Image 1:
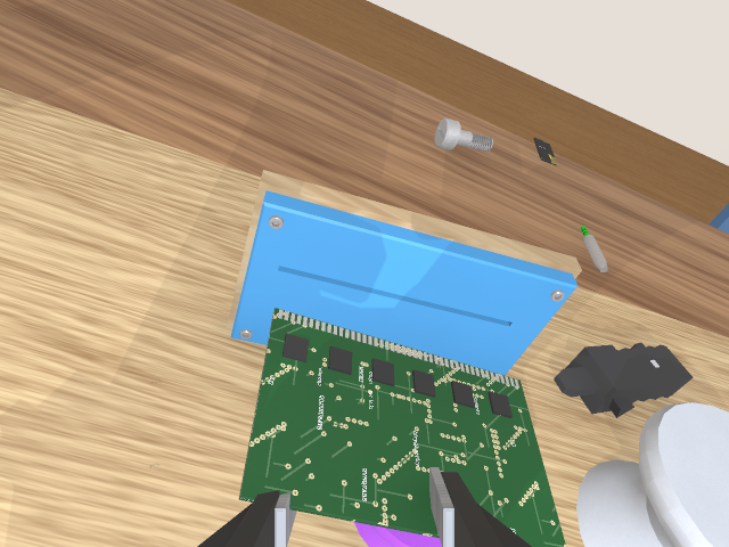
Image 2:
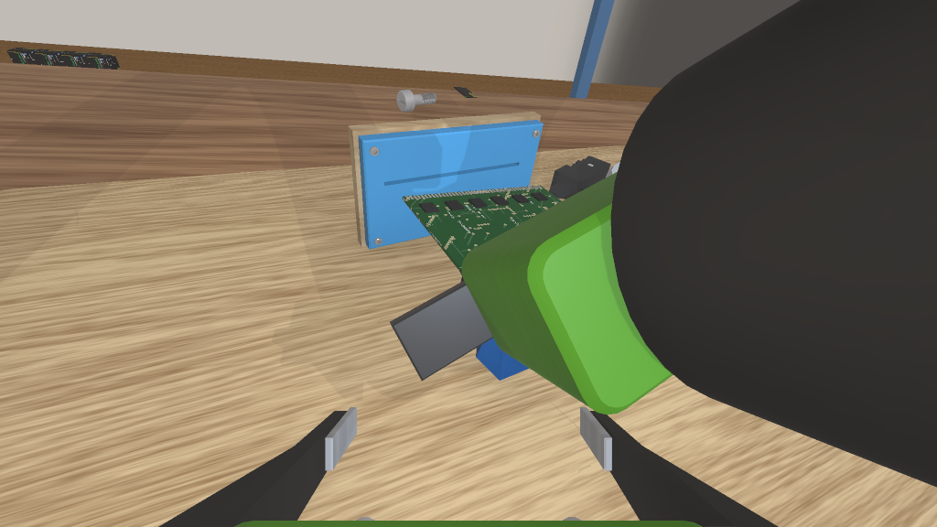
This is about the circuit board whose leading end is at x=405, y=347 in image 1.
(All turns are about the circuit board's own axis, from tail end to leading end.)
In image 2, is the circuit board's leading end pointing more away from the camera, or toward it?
Away
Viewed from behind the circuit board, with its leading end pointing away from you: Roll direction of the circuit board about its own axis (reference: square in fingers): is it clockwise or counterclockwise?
Clockwise
